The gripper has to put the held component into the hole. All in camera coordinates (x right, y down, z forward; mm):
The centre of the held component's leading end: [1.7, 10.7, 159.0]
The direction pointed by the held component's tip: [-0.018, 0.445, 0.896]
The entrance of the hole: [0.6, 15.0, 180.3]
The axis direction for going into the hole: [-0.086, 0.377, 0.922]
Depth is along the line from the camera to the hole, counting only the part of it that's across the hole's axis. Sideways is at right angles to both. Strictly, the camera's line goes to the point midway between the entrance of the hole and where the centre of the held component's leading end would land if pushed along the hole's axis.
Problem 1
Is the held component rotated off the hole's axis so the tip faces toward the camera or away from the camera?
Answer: toward
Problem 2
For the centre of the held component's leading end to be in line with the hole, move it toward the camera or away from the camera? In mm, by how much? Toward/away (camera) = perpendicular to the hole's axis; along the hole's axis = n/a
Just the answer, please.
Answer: away, 4 mm
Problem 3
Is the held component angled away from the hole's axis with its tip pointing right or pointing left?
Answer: right
